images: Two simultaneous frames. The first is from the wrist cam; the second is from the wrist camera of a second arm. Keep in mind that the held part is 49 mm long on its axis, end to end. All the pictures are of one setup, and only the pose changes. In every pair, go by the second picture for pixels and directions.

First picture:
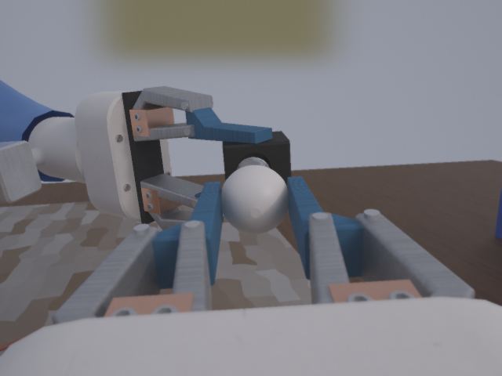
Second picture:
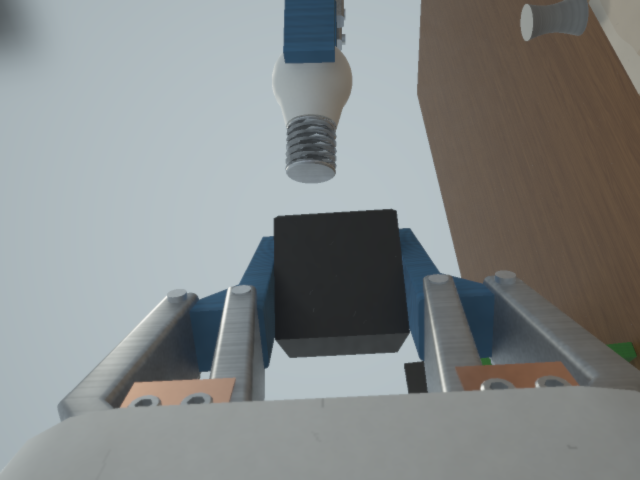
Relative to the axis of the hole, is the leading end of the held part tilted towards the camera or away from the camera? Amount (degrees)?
Away, 3°
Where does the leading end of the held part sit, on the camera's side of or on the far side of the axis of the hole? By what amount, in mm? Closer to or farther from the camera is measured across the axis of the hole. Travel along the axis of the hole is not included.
Camera's side, 1.5 mm

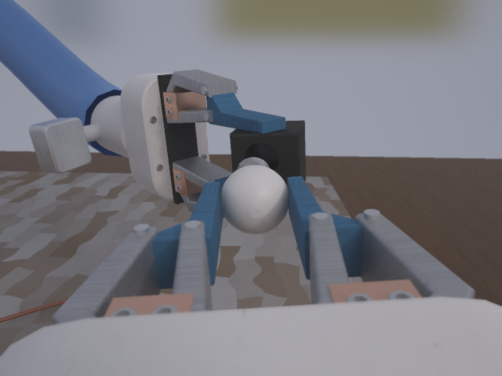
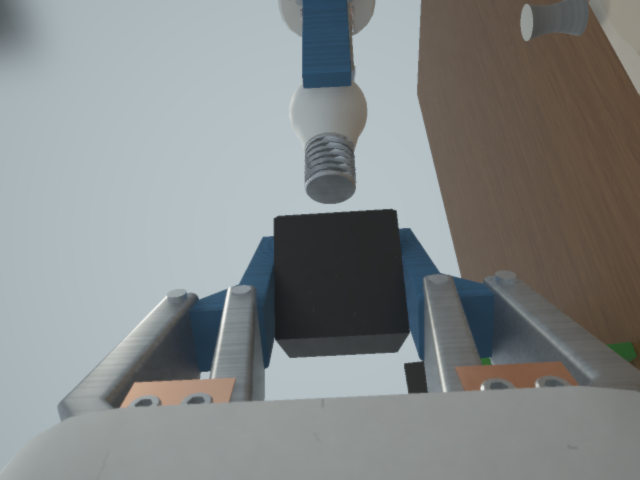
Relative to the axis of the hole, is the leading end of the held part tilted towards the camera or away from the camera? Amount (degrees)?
Towards, 12°
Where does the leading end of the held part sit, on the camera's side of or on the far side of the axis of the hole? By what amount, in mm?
Camera's side, 1.7 mm
